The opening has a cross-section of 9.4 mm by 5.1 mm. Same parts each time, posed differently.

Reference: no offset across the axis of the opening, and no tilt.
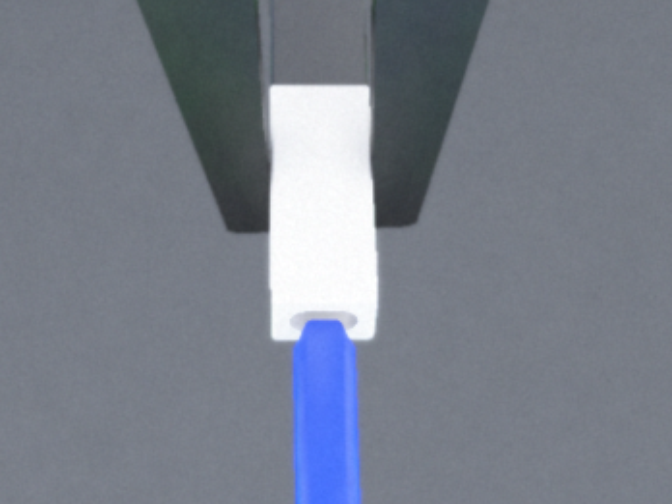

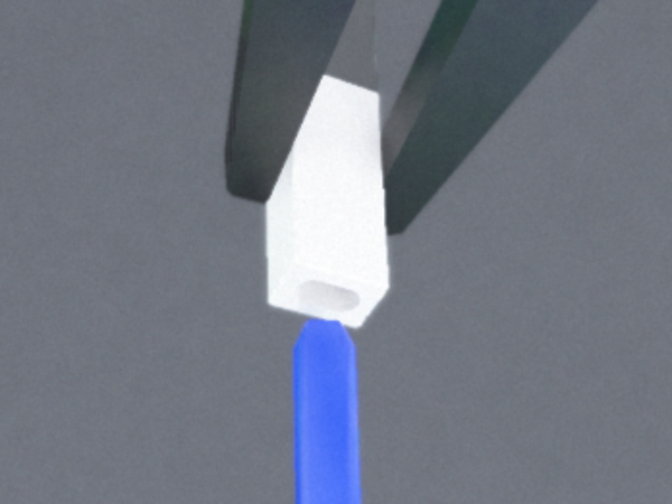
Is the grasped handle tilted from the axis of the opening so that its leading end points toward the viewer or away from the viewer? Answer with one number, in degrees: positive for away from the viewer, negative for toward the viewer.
-5
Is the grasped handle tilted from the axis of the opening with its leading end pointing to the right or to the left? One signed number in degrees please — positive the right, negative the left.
0

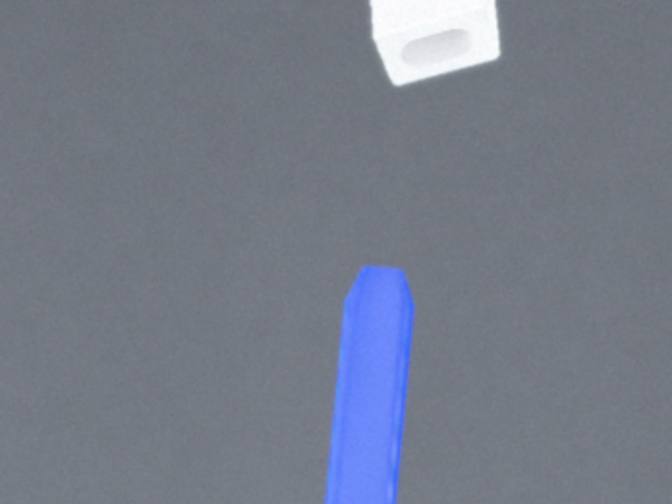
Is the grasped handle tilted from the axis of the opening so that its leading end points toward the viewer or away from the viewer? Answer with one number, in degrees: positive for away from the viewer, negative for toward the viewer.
-16
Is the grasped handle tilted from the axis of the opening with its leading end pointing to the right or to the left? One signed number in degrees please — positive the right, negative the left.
9

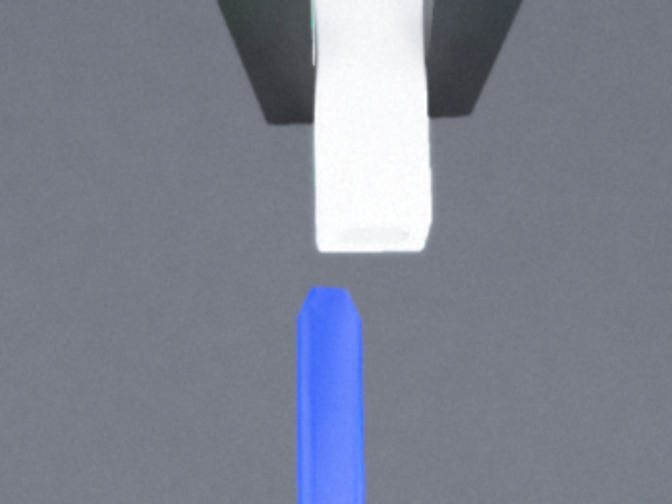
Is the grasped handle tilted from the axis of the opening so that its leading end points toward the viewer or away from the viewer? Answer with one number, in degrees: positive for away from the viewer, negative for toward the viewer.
3
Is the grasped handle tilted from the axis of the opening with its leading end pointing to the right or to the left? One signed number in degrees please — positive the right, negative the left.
1

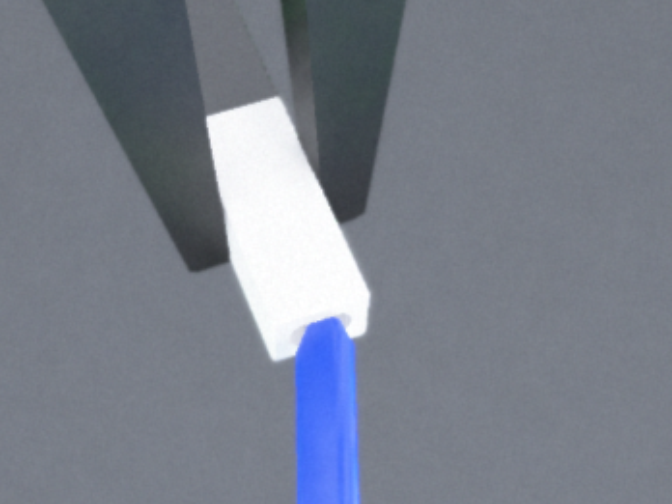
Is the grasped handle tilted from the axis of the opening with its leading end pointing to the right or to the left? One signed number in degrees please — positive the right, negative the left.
19
